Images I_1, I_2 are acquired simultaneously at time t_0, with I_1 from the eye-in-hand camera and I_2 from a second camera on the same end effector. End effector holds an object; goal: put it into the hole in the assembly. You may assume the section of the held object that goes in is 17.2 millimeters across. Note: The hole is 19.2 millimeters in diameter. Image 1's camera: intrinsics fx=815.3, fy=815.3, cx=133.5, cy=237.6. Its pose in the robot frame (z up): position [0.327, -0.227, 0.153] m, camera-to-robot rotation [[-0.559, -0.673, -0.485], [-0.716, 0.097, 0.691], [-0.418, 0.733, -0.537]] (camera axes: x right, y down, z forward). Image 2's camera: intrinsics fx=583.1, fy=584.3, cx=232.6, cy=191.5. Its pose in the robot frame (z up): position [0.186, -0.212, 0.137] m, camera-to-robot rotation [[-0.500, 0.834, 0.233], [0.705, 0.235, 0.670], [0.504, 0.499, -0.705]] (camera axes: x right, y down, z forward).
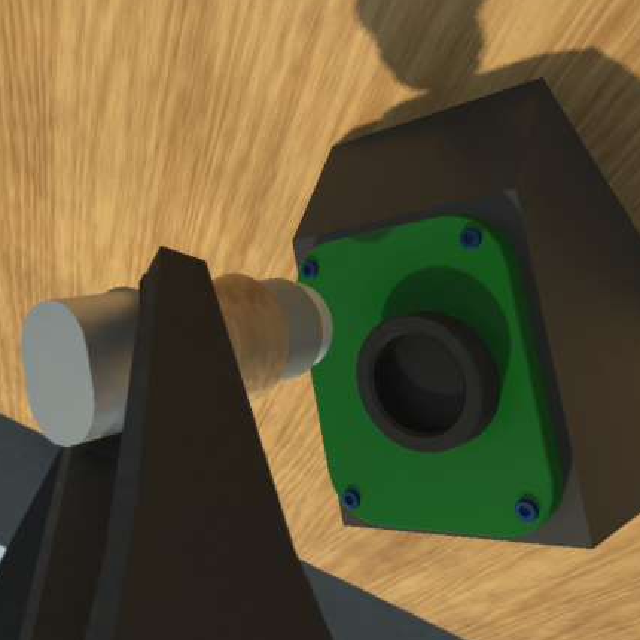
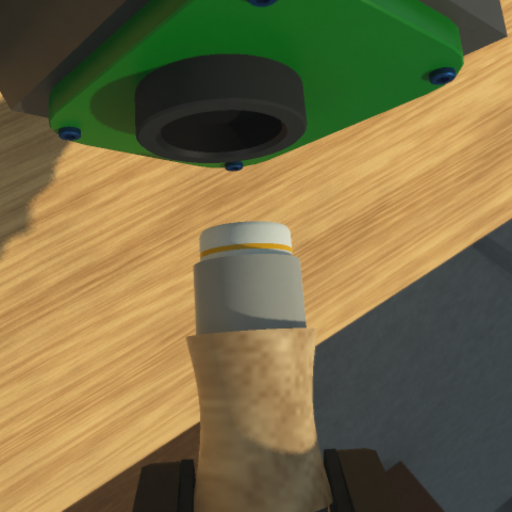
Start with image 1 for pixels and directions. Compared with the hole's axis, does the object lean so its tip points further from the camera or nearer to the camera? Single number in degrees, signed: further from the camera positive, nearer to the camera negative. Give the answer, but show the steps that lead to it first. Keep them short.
If it were straight, the object would be seen about 39° from end-on
It's seen about 38° from end-on
Its tail end leans 39 - 38 = 1° nearer to the camera, so its tip points further from the camera
Answer: +1
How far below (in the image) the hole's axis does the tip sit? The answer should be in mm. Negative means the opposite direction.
-16.5
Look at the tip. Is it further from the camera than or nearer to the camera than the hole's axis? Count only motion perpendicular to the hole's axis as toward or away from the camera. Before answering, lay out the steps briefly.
Image 1: tip at (298, 324), hole at (414, 383)
Image 2: tip at (244, 231), hole at (221, 136)
Let g be the gap along the axis, d the offset away from image 1's camera, and s the offset downward in image 1
s ≈ -16.5 mm
In image 1 it looks 17.0 mm out along the axis: 0.54 g + 0.84 d + 0.08 s = 17.0
In image 2 it looks 18.1 mm out along the axis: 0.93 g + 0.2 d - 0.3 s = 18.1
Solving: g = 11.0 mm, d = 14.8 mm
Answer: further
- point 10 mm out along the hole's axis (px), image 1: (386, 392)
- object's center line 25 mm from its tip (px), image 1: (215, 341)
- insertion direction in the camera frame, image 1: [0.76, -0.05, 0.65]
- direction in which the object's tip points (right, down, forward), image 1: [0.75, -0.05, 0.66]
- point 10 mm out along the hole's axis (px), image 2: (225, 197)
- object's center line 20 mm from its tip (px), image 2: (251, 340)
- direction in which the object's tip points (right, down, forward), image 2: [-0.06, -0.96, 0.28]
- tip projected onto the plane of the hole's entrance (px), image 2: (240, 175)
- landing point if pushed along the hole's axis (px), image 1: (331, 318)
